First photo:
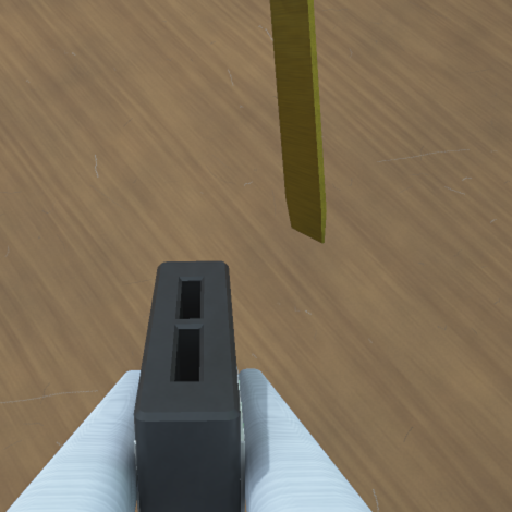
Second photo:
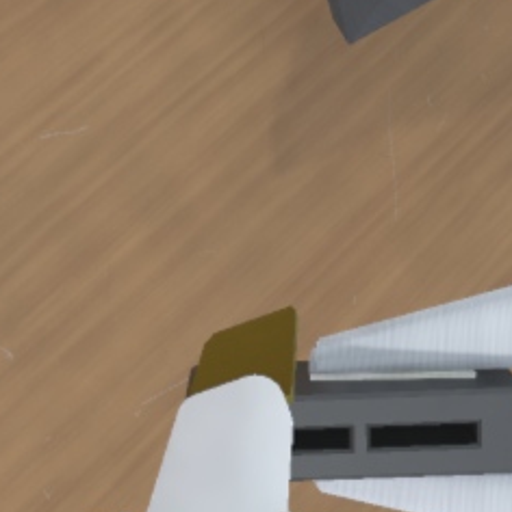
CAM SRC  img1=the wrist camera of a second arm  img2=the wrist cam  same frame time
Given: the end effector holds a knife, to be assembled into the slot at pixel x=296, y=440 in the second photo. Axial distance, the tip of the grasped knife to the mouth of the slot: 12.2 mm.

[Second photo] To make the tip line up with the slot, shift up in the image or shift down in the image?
Down

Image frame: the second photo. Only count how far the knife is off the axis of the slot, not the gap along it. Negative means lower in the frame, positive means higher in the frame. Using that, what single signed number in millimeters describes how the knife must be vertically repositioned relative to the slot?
-28.7 mm

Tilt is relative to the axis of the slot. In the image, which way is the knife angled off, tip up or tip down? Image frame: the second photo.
Tip up

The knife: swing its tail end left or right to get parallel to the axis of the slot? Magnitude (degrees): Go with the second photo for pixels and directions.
Right, 3°

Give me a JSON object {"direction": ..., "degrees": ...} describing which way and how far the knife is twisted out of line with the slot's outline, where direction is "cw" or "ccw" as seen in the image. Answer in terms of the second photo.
{"direction": "ccw", "degrees": 19}

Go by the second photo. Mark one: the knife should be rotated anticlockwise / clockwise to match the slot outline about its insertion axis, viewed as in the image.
clockwise
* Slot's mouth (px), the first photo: [190, 296]
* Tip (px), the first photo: [307, 235]
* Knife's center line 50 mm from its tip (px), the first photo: [292, 22]
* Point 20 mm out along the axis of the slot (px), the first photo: [188, 218]
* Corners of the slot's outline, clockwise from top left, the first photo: [181, 277], [200, 277], [200, 317], [178, 317]
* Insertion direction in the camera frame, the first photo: [0.02, 0.92, 0.39]
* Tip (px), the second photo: [252, 320]
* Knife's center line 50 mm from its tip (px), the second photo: [240, 390]
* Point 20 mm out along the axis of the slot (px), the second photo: [300, 463]
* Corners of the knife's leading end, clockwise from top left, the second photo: [214, 332], [290, 305], [291, 308], [215, 335]
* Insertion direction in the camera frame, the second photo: [0.02, -0.15, 0.99]
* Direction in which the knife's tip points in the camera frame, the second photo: [0.07, -0.24, 0.97]
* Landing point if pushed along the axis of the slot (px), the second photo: [252, 312]
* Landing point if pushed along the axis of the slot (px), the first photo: [305, 280]
